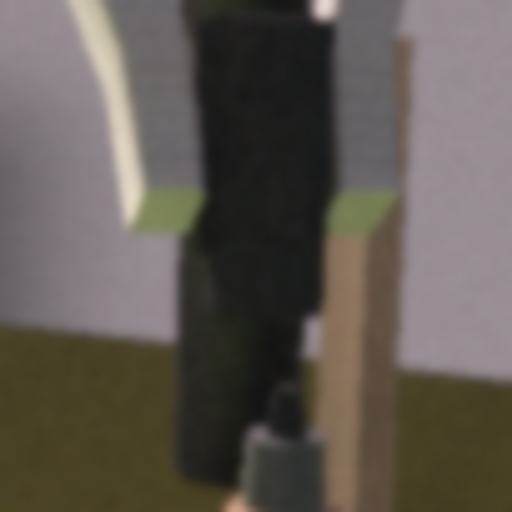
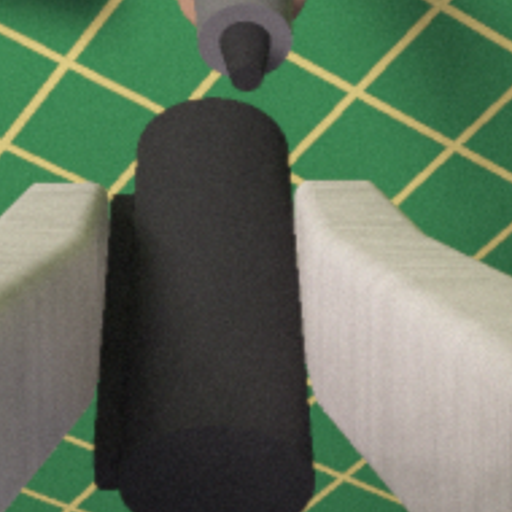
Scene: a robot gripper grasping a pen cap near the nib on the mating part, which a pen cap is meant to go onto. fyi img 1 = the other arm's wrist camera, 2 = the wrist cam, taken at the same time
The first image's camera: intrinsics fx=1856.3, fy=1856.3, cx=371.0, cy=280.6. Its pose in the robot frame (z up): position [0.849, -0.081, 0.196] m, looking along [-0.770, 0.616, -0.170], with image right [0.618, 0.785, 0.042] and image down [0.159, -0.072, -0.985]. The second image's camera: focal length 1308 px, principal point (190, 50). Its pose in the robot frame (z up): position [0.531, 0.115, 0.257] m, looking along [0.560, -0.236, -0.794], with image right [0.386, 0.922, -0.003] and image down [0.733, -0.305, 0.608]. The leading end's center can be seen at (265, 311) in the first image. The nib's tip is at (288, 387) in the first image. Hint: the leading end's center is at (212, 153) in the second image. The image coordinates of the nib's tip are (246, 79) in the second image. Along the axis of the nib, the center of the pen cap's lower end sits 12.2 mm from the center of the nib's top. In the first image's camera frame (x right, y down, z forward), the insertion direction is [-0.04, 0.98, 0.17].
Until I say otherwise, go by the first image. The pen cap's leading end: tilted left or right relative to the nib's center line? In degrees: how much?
0°
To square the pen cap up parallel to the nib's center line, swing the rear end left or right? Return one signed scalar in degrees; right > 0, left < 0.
0
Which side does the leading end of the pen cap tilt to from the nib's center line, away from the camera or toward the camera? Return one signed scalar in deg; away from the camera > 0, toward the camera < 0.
1
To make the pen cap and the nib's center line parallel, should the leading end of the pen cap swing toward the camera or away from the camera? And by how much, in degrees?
1° toward
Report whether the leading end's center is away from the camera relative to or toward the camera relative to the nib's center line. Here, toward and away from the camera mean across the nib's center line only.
Toward
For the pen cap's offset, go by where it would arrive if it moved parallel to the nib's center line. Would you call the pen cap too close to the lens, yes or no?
Yes
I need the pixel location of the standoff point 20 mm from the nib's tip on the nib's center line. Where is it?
(293, 257)
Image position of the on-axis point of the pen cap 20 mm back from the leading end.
(269, 178)
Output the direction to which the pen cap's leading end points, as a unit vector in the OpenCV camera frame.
[-0.04, 0.98, 0.18]
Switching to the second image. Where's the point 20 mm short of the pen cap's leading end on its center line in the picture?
(214, 284)
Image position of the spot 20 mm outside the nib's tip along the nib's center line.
(252, 192)
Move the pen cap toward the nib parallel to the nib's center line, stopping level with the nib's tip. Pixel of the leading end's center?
(211, 87)
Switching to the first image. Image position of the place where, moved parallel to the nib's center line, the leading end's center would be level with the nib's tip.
(262, 390)
